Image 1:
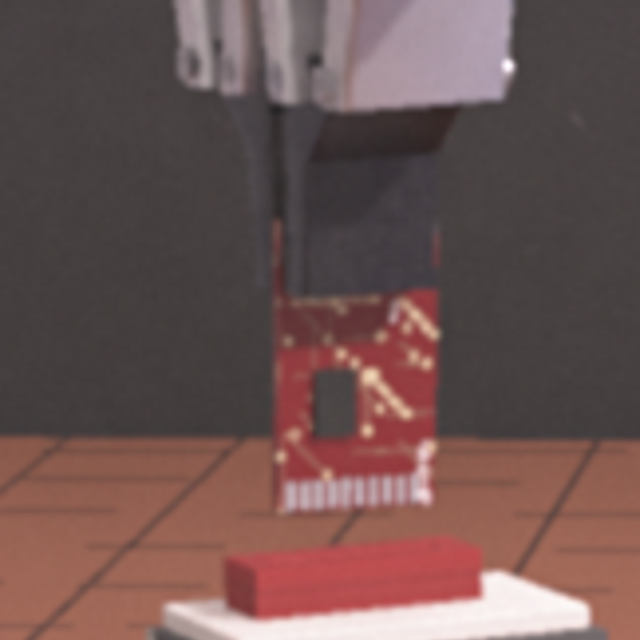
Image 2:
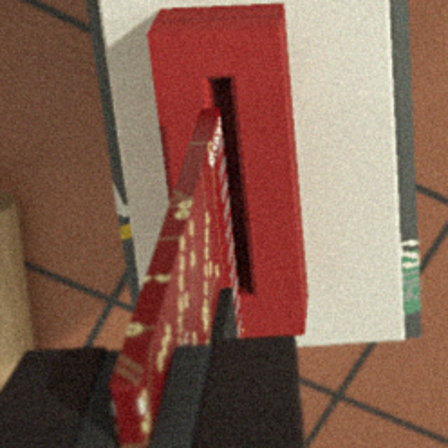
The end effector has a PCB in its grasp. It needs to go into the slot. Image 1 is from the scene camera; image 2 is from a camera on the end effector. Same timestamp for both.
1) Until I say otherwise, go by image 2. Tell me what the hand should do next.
It's lined up and straight, so guide it straight in.
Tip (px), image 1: (353, 507)
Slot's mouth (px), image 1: (353, 552)
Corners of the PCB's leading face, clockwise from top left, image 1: (272, 511), (428, 501), (433, 503), (277, 513)
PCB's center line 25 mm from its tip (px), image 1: (355, 320)
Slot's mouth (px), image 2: (230, 193)
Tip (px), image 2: (222, 224)
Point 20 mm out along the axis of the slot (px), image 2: (201, 316)
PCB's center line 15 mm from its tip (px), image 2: (201, 318)
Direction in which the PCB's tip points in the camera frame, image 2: [-0.09, -0.33, 0.94]
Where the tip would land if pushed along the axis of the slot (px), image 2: (230, 191)
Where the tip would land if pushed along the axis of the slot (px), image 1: (354, 552)
